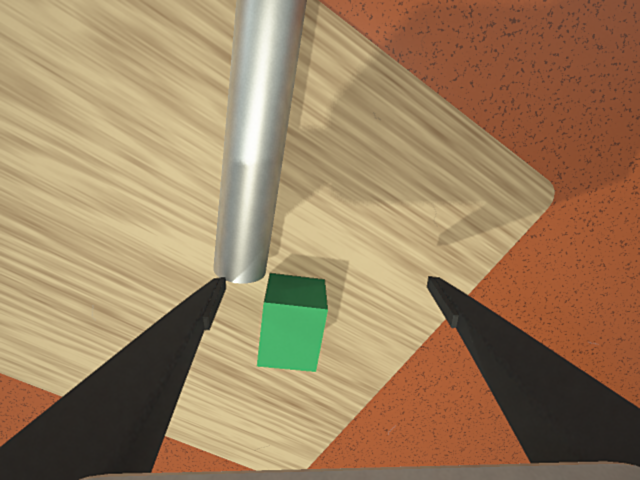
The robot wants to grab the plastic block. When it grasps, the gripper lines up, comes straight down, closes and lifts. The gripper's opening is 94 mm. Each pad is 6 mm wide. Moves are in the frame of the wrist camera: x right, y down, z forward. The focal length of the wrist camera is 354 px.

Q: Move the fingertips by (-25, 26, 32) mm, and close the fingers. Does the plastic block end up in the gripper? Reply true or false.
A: true

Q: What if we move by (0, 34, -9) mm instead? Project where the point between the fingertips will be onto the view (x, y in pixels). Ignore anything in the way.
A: (328, 361)

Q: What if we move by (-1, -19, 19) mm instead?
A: (324, 241)

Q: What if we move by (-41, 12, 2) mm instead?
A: (240, 305)

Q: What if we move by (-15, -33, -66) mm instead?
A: (280, 192)

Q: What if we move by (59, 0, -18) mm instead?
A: (470, 286)
